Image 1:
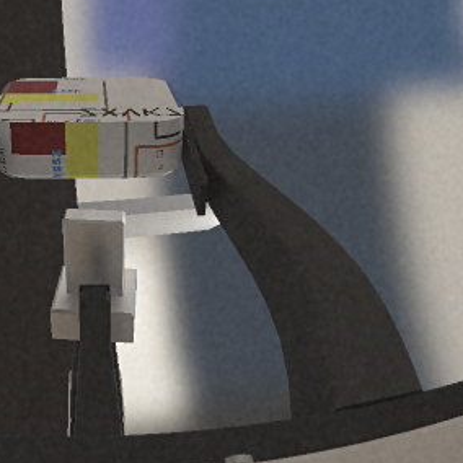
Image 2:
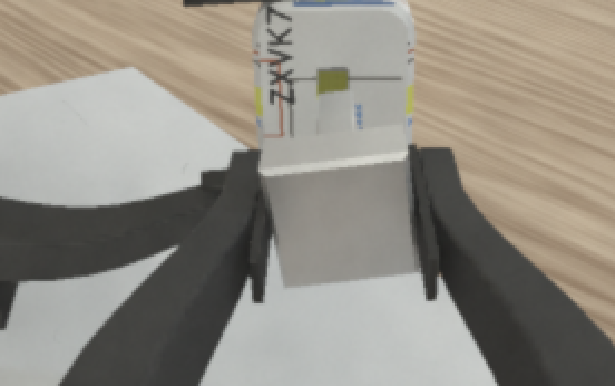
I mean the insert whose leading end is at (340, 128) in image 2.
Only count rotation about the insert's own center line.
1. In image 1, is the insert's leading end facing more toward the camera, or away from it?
toward

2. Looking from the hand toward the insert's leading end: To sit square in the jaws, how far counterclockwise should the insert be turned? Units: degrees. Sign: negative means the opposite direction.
-7

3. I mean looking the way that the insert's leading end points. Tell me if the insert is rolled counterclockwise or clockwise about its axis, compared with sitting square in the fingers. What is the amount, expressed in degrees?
7° counterclockwise

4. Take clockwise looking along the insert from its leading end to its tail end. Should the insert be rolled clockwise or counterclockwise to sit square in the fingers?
counterclockwise
